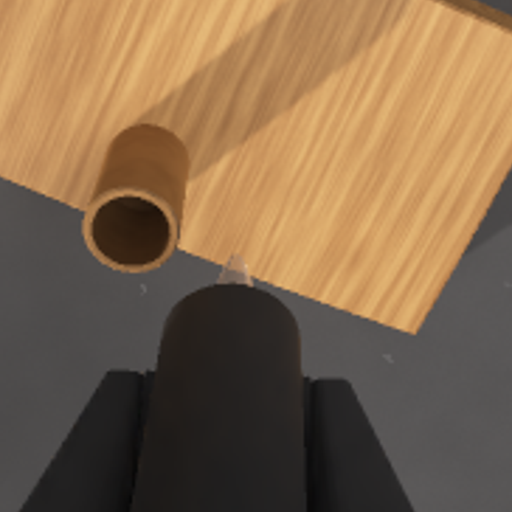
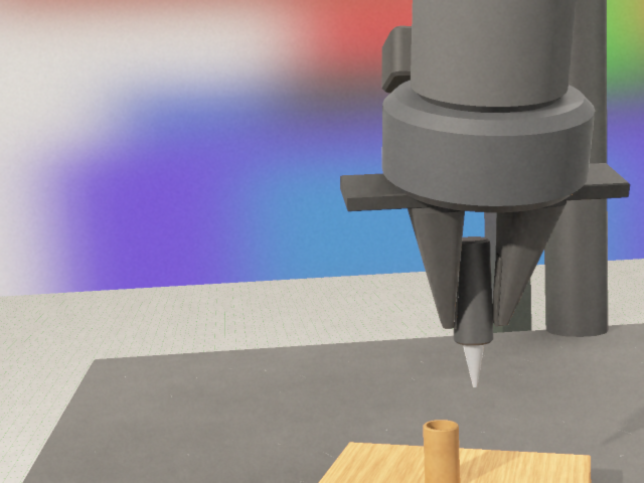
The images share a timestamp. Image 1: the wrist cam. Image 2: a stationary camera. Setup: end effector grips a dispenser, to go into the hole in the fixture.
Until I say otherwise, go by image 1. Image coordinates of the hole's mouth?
[130, 231]
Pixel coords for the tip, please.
[236, 259]
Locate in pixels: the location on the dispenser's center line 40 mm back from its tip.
[223, 450]
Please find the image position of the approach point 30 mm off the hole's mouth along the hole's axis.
[104, 343]
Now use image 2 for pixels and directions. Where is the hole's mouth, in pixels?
[440, 425]
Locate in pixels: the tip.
[475, 386]
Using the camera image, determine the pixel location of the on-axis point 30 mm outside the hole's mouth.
[438, 352]
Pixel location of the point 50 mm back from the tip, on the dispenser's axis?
[470, 266]
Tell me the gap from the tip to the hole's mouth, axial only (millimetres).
14 mm
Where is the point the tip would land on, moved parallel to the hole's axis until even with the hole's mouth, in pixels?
[475, 419]
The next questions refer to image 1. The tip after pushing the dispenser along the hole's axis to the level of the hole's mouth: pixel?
[237, 213]
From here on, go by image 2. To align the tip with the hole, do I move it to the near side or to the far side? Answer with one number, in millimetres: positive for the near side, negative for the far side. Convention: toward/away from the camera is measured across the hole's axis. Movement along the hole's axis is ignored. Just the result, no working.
+7
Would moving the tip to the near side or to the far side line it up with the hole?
Near side
